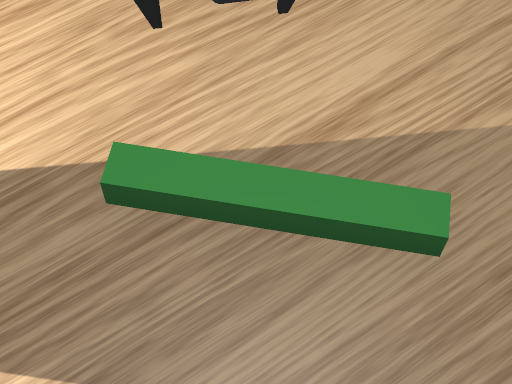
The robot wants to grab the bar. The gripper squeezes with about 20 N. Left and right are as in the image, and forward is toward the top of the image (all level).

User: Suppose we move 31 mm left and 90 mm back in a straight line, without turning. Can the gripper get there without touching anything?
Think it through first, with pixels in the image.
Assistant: Path of the gripper's tip: [220, 18] to [153, 150]
Height above the table: 146 mm to 146 mm
Nothing is in the way.
Answer: Yes.
